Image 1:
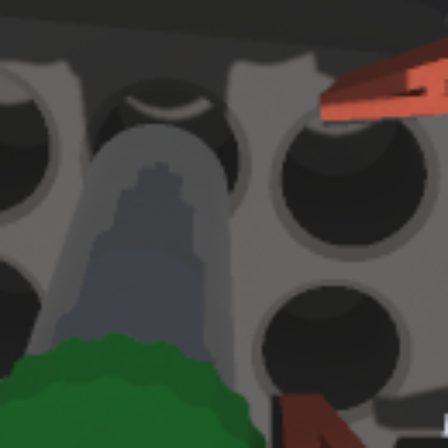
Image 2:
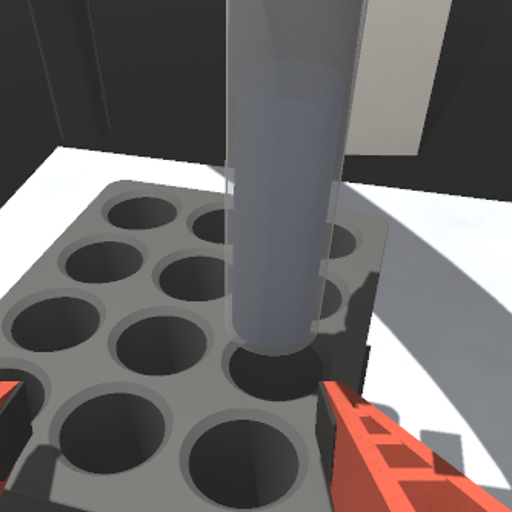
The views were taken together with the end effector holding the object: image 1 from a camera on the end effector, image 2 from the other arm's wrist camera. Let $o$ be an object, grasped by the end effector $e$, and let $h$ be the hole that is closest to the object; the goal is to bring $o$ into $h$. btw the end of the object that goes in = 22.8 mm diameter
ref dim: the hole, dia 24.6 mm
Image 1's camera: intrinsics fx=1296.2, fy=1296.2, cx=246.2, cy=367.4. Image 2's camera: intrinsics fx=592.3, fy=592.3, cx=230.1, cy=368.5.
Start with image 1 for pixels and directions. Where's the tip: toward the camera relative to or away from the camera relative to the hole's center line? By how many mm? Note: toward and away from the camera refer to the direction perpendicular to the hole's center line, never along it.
2 mm away

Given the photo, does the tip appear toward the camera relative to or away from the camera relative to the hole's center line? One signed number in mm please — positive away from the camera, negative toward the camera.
2

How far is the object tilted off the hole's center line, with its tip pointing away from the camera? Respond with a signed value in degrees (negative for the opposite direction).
1

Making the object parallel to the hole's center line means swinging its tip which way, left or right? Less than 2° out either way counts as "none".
none

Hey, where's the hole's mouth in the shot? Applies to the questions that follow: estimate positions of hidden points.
(165, 164)

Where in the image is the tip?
(156, 193)

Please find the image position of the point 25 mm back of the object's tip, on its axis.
(149, 241)

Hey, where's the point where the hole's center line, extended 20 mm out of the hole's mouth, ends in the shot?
(158, 199)

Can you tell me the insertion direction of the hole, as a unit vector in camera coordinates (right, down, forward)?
[0.00, -0.41, 0.91]

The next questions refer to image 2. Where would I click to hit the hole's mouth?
(276, 361)

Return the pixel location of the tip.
(271, 326)

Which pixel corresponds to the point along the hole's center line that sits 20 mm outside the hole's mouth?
(280, 298)

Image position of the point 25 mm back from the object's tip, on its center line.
(278, 239)

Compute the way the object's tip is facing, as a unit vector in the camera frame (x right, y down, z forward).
[-0.01, 0.70, 0.71]

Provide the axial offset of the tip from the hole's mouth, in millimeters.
11

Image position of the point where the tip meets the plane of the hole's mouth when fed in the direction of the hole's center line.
(269, 358)

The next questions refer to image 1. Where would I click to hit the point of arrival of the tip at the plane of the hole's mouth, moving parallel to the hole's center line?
(160, 175)
